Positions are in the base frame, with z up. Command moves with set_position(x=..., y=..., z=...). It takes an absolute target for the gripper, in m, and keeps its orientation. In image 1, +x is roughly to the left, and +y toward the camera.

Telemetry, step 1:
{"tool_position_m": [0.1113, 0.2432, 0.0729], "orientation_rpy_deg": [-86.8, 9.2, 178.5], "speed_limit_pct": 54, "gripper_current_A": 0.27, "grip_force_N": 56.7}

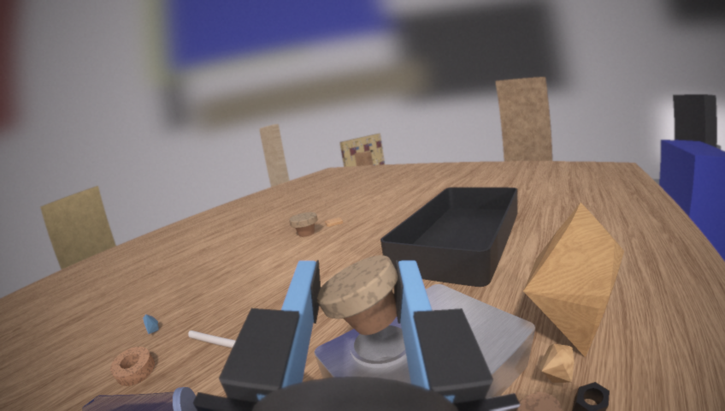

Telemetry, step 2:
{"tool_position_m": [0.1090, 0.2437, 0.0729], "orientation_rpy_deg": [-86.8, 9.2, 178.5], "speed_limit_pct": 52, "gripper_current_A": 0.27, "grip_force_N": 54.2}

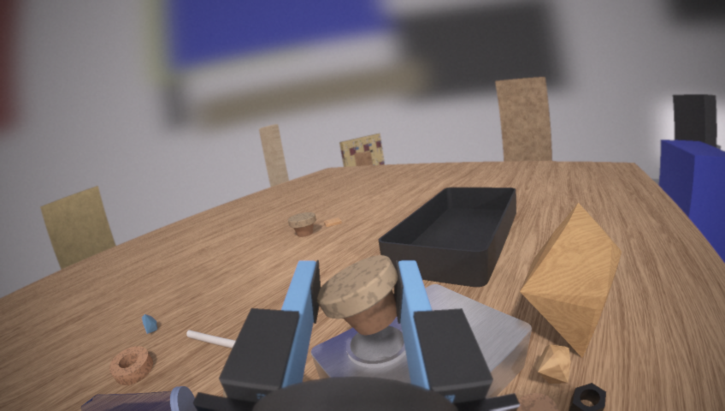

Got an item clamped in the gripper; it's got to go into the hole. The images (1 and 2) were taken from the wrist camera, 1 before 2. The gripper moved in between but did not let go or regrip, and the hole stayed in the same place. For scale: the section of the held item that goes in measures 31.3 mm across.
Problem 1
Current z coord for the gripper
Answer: 0.0729 m
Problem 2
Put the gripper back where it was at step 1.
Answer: set_position(x=0.1113, y=0.2432, z=0.0729)
